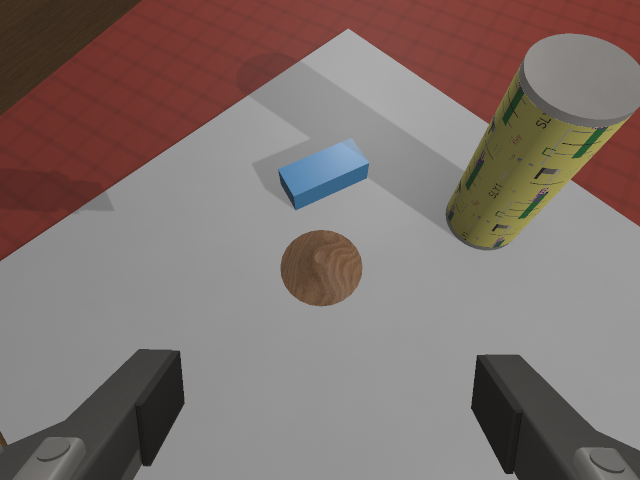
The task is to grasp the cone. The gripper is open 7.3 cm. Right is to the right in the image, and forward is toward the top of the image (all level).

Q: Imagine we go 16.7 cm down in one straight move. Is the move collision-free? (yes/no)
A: no
